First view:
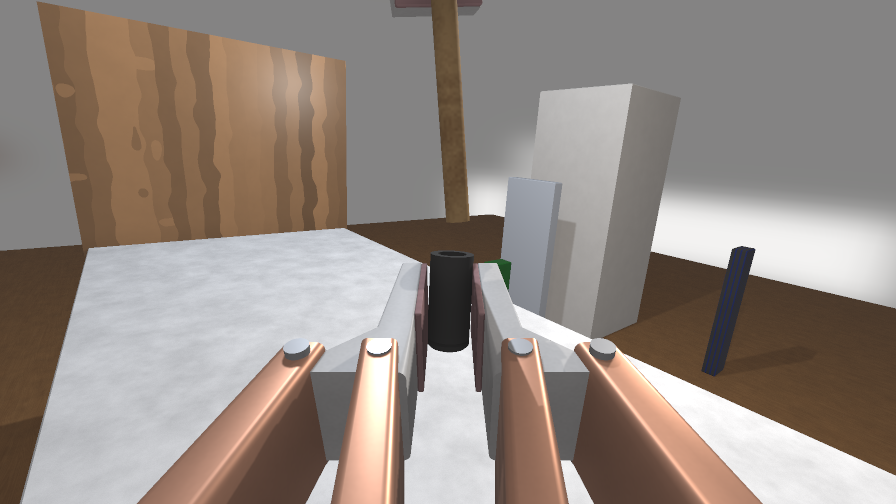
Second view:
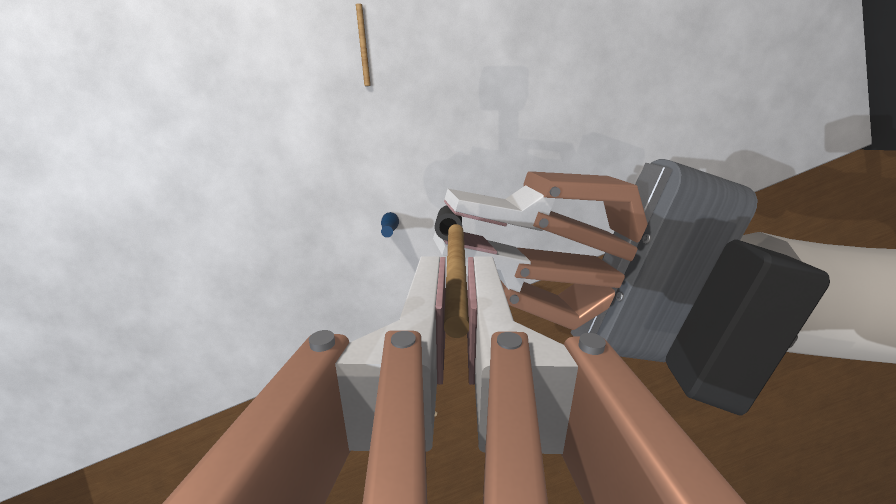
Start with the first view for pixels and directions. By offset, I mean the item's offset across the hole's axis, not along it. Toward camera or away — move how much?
3.2 mm away from the camera.

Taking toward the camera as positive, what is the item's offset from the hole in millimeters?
3.2 mm

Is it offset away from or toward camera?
Toward

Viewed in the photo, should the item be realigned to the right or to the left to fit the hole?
Left

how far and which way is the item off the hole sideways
1.1 mm right

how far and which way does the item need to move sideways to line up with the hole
1.1 mm left

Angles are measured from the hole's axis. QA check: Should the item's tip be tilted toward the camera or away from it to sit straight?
The tip should be tilted 2.5° toward the camera.

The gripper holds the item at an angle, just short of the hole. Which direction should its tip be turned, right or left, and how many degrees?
Left, 6.6 degrees
